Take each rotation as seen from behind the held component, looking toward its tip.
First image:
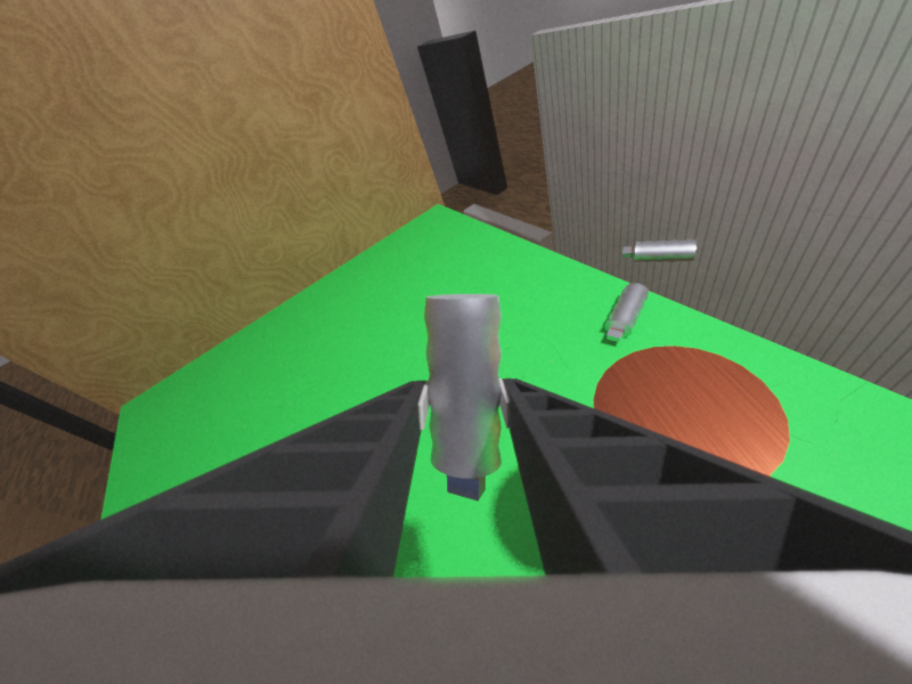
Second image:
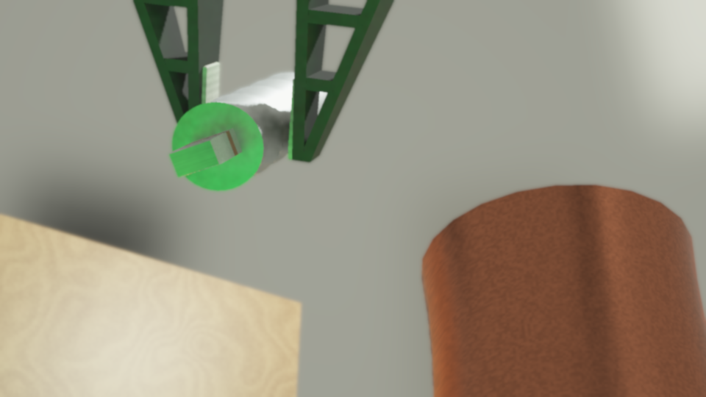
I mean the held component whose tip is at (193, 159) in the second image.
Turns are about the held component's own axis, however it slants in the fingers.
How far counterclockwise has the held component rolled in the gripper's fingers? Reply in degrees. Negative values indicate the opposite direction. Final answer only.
-26
